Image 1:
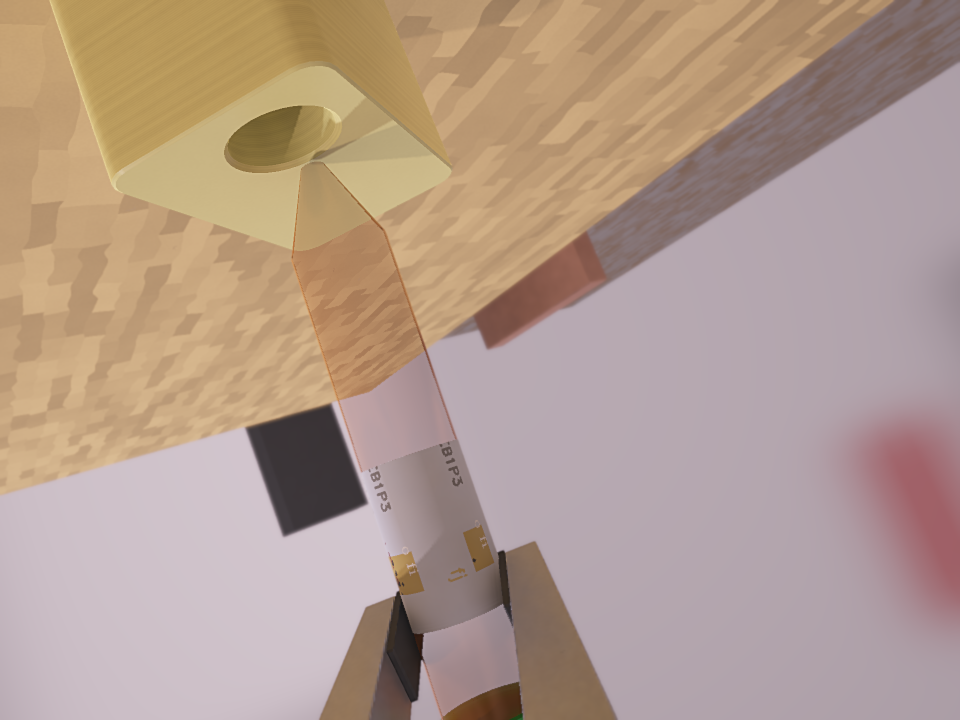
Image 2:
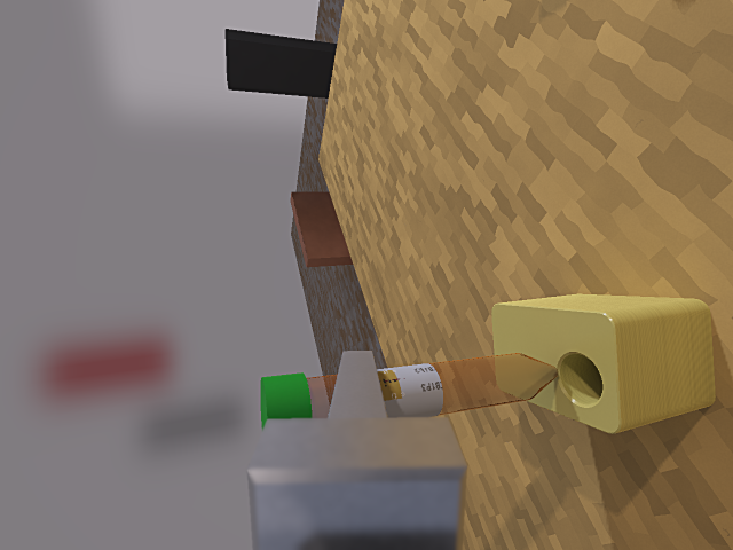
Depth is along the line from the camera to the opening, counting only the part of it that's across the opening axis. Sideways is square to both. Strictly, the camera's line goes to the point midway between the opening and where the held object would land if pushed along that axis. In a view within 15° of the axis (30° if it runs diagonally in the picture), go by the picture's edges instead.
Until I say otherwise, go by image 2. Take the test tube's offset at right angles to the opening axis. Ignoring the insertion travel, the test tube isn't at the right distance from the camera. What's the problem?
It's too far from the camera.
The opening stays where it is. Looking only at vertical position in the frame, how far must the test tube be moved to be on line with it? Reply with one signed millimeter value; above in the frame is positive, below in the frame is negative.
-5.1 mm
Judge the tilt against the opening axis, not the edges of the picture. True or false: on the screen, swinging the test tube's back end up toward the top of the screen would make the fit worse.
True
